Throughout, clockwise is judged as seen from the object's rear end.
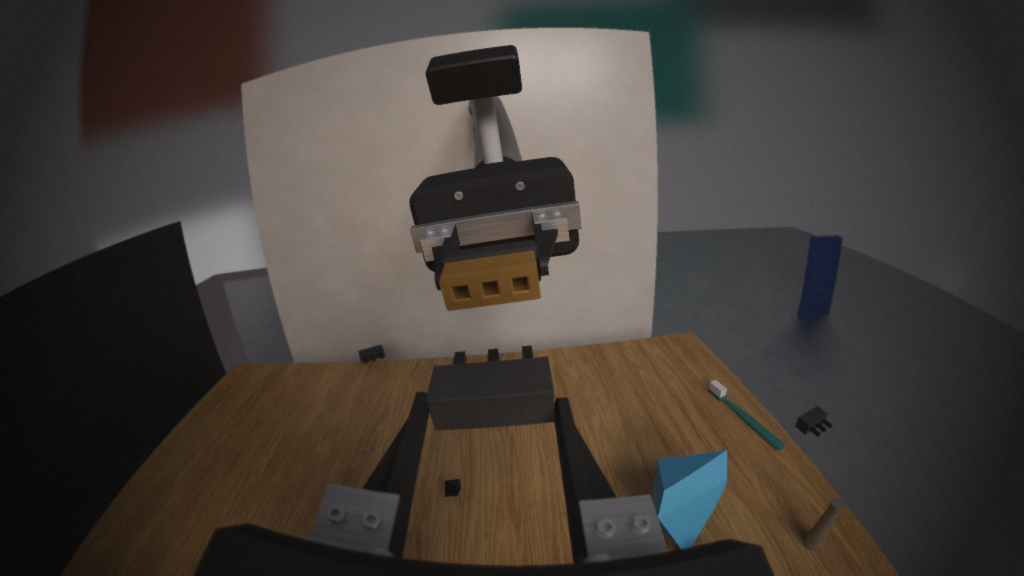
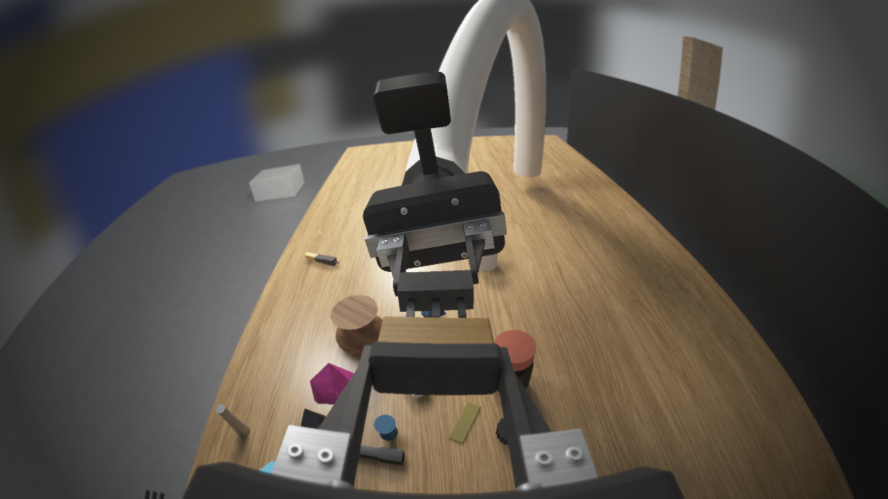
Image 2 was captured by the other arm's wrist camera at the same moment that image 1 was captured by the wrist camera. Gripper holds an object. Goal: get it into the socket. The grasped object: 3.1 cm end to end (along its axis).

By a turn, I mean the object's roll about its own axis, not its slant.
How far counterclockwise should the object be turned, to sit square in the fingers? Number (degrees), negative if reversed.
-8.9
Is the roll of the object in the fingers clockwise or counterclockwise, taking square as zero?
counterclockwise
